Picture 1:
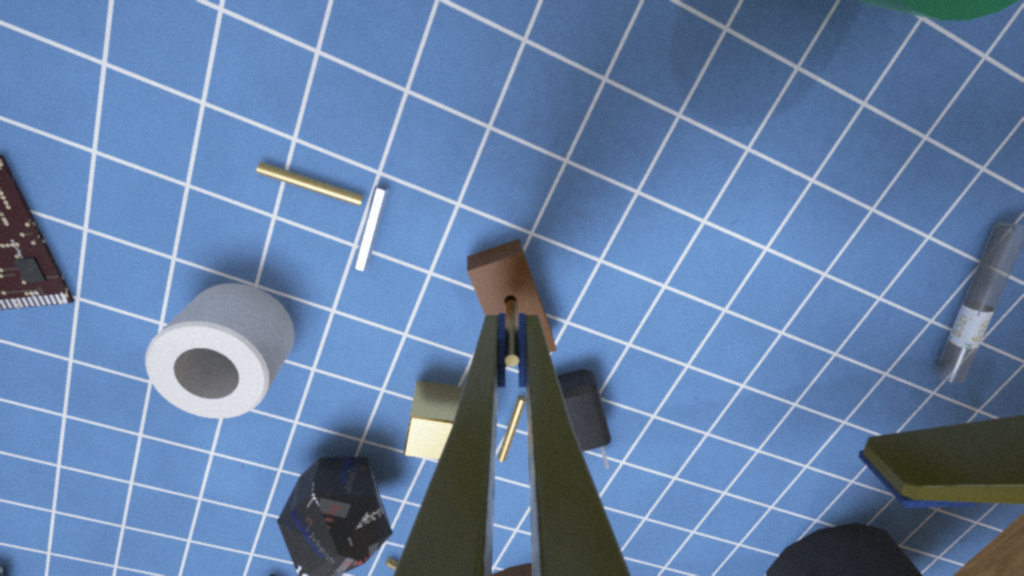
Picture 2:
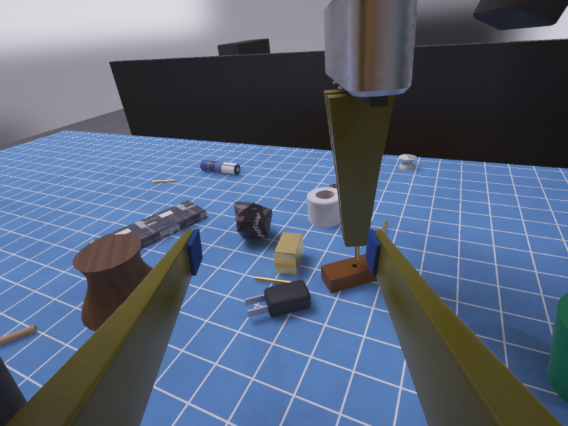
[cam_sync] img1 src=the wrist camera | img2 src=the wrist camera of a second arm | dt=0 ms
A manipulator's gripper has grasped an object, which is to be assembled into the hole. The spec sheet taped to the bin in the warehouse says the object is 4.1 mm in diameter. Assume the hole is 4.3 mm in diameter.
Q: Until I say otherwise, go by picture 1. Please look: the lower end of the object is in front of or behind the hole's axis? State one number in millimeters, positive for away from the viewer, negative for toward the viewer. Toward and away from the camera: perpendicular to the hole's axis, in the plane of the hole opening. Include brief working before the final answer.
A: Picture 1: tip at (512, 304), hole at (510, 300)
Picture 2: tip at (357, 259), hole at (354, 265)
Let g be the gap along the axis, d the offset away from picture 1's camera, and s the offset to the right in picture 1
s ≈ 0.3 mm
In picture 1 it looks 1.5 mm out along the axis: 0.46 g + 0.89 d = 1.5
In picture 2 it looks 5.5 mm out along the axis: 0.78 g - 0.19 d - 0.6 s = 5.5
Solving: g = 6.8 mm, d = -1.8 mm
=> -1.8

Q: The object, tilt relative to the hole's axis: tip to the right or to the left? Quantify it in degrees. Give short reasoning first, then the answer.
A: Tip at (512, 304)
30 mm back along its center line: (512, 351)
If it were straight, that would be at (518, 350)
The difference has a component of 6.5 px to the left
At about 3.3 px/mm, that's 6.5 / 3.3 = 2.0 mm
Its tail end leans asin(2.0 / 30) = 4° that way, so its tip points to the right
=> 4 degrees right

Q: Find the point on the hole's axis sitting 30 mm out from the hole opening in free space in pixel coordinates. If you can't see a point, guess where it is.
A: (516, 344)

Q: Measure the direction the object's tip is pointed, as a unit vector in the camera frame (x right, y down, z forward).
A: [0.00, -0.44, 0.90]

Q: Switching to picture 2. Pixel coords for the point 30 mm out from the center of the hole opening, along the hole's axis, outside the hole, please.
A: (355, 236)

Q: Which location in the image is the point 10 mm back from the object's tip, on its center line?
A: (357, 249)

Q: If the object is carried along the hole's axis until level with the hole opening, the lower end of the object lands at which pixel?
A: (356, 265)

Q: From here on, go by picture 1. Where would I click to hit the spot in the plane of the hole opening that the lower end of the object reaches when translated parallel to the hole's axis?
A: (510, 296)

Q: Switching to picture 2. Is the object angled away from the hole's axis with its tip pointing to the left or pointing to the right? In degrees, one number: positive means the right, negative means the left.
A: +1

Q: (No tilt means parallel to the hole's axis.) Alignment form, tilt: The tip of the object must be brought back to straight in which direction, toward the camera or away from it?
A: The tip must be brought back 4° away from the camera.

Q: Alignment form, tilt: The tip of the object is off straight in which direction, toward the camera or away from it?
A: The tip is off straight by 4° toward the camera.
